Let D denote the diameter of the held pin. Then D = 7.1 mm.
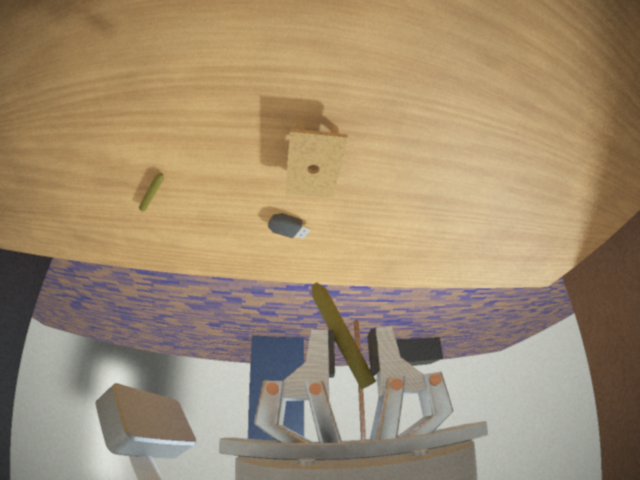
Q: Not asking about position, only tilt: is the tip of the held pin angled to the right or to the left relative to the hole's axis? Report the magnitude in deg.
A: left, 25°
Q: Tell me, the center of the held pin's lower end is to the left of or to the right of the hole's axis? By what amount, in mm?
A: 0.0 mm
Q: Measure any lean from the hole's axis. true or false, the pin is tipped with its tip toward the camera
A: true
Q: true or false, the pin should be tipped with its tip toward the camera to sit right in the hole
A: false
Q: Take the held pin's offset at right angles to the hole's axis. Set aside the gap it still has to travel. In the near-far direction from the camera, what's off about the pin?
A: It's too near the camera.
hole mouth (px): (313, 169)
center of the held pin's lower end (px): (314, 283)
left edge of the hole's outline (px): (307, 169)
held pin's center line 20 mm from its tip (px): (336, 325)
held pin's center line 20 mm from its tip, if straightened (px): (315, 328)
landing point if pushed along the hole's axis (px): (313, 165)
